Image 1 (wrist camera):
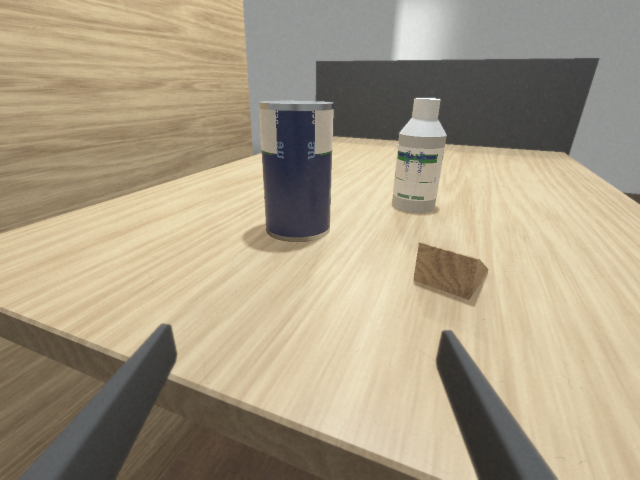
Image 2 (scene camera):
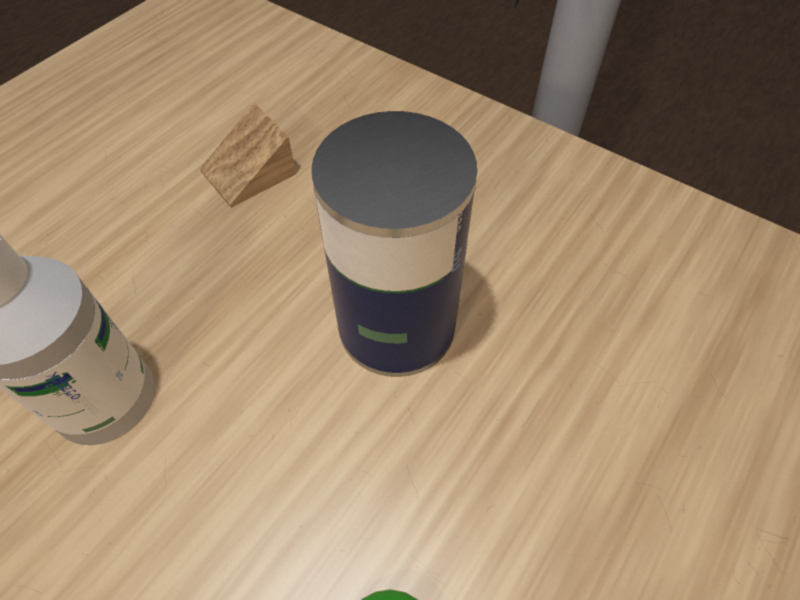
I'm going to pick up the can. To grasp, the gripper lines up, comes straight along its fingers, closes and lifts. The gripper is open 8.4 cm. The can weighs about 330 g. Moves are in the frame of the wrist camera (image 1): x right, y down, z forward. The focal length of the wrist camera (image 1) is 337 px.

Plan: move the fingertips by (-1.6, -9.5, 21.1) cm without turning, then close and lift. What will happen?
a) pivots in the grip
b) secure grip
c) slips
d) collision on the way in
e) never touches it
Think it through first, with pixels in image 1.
Open fingertips: (253, 173) and (342, 175)
Their height above the table: 5.9 cm
Way in: clear.
The fingers overlap it by 2.5 cm from their tips.
Width at the pads: 6.2 cm
Once gripped, the pads press on it about 15° from head-on.
Weight: about 330 g
Center of mass: (297, 170)
The pads can hold that.
Answer: b

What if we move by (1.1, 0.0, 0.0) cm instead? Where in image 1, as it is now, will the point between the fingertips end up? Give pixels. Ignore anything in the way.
(341, 343)

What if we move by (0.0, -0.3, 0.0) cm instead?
(305, 332)

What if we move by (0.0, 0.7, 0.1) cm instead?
(306, 363)
